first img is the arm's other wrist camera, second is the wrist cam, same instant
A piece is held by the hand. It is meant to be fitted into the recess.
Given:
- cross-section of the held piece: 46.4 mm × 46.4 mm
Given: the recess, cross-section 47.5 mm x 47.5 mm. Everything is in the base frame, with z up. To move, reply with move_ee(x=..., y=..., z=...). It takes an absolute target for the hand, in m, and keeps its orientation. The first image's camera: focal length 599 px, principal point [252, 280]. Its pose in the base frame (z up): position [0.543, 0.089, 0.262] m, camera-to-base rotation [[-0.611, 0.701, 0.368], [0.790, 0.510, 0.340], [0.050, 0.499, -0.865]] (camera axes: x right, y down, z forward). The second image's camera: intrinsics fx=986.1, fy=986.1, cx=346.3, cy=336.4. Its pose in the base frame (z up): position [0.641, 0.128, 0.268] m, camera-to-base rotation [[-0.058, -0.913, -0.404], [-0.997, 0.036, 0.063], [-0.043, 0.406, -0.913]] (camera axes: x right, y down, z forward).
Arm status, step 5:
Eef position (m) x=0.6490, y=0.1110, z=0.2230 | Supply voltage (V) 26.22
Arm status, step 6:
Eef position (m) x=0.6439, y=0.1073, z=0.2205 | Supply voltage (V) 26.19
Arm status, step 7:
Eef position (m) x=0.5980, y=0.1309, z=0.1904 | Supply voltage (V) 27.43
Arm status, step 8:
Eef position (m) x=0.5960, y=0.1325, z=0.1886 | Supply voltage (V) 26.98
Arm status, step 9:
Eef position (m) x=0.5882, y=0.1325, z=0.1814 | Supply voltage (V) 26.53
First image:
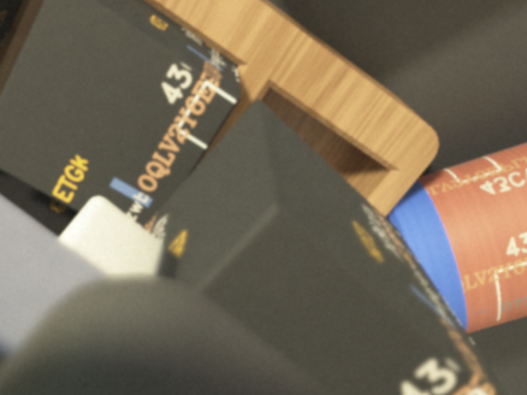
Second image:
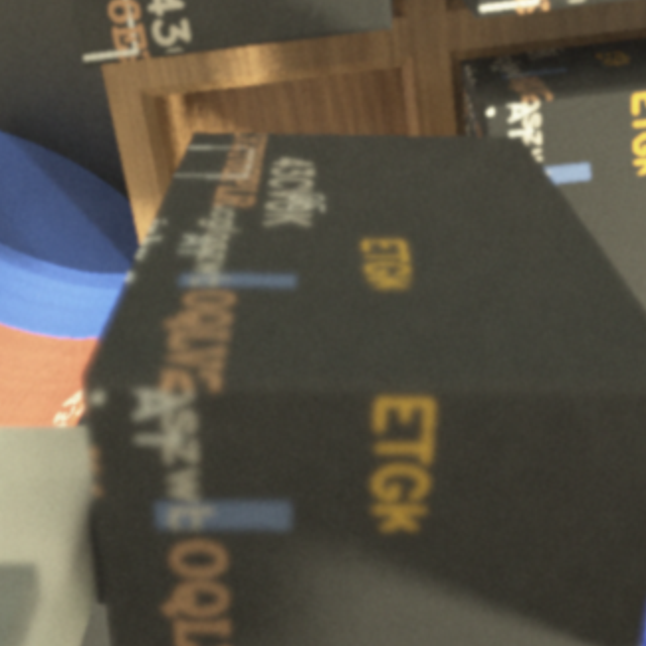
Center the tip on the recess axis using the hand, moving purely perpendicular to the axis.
move_ee(x=0.5875, y=0.1462, z=0.1814)

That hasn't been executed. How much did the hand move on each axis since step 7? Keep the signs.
x=-0.0098, y=0.0016, z=-0.0090
